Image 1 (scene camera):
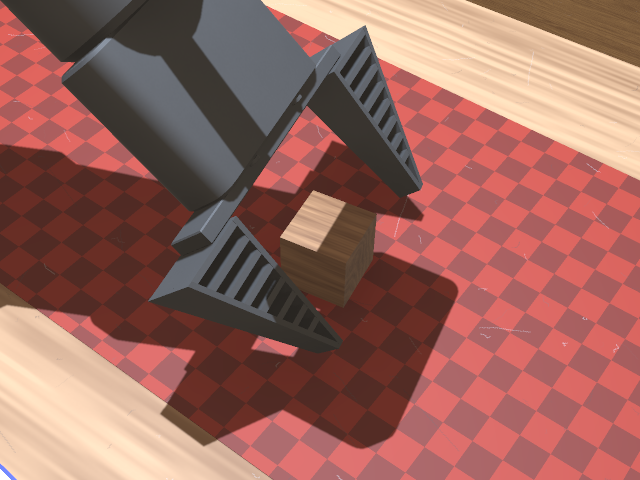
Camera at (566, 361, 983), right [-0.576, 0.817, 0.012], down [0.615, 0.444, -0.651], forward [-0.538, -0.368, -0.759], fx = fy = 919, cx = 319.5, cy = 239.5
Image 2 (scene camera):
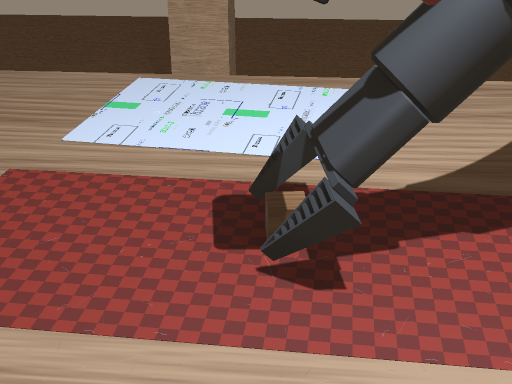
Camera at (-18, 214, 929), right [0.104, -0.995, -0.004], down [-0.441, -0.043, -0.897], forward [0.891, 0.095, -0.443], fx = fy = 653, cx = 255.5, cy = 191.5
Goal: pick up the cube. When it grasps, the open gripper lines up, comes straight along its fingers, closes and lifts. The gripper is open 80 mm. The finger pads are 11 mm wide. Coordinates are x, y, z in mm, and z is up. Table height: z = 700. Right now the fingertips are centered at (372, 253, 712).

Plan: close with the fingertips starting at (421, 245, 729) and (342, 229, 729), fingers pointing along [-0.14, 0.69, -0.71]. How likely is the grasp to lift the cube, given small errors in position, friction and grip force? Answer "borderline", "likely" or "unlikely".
likely
